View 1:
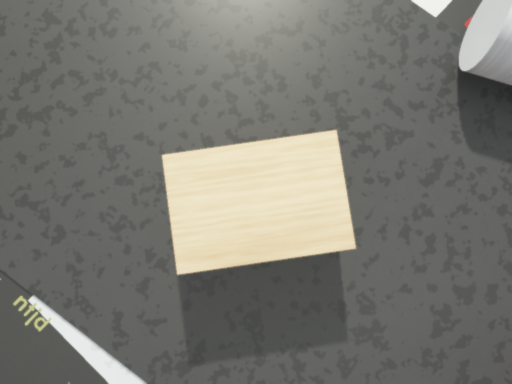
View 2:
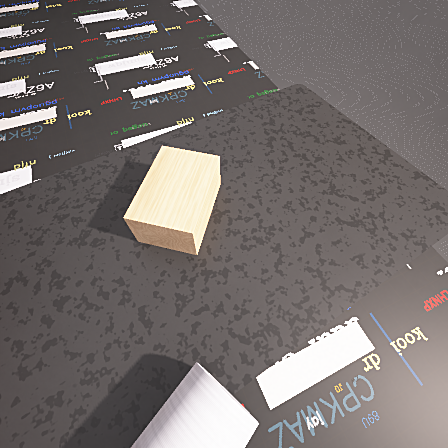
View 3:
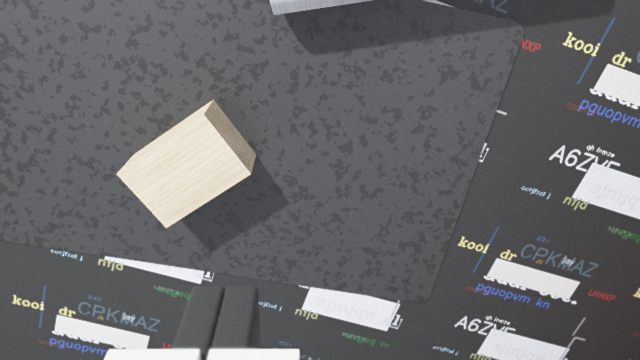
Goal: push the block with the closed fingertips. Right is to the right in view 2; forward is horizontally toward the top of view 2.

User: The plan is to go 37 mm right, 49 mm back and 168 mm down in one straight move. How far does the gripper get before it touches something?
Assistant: All the way
